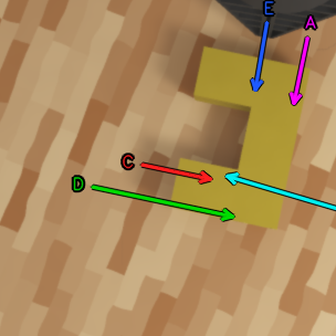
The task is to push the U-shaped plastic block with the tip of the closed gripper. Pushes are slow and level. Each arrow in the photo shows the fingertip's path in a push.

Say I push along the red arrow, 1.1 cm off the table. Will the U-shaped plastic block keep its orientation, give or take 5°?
No
